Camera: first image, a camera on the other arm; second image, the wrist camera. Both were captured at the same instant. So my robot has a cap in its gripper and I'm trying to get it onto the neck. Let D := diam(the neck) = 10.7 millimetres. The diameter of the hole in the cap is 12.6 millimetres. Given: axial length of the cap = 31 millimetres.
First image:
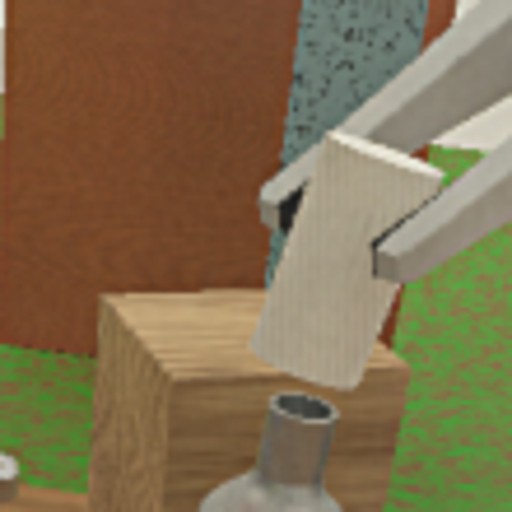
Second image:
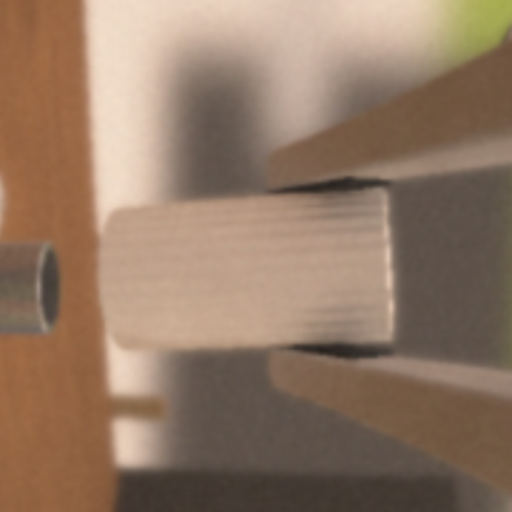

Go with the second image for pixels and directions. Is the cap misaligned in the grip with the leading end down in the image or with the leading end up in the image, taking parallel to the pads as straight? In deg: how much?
down, 3°
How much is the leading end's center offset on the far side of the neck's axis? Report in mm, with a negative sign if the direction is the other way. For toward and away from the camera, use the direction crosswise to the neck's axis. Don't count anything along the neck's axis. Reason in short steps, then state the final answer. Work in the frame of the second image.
The second image: leading end at [122, 279], neck at [50, 287]
The first image: leading end at [304, 363], neck at [304, 406]
Let g be the gap along the axis, d the offset away from the second image's camera, and s the offset downward in the second image
s ≈ -0.9 mm
In the second image it looks 8.5 mm out along the axis: 0.97 g + 0.25 d = 8.5
In the first image it looks -1.5 mm across the axis (right is positive): -0.63 d - 0.77 s = -1.5
Solving: g = 7.9 mm, d = 3.5 mm
Answer: 3.5
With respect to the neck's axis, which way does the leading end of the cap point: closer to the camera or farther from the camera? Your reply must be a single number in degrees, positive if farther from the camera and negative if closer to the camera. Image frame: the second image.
9
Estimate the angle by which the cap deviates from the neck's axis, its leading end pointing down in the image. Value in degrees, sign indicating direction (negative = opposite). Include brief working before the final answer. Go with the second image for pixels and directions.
Leading end at [122, 279]
30 mm back along its center line: [381, 264]
If it were straight, that would be at [379, 277]
The difference has a component of 12.4 px up in the image
At about 8.82 px/mm, that's 12.4 / 8.82 = 1.4 mm
Its rear end leans asin(1.4 / 30) = 3° that way, so its leading end points down in the image
Answer: 3
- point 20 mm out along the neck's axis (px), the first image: [334, 279]
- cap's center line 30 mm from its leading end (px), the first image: [383, 159]
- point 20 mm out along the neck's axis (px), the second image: [225, 286]
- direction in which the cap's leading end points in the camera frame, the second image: [-0.97, 0.05, 0.22]
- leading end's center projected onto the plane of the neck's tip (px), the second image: [57, 279]
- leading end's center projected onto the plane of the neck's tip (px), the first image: [292, 412]
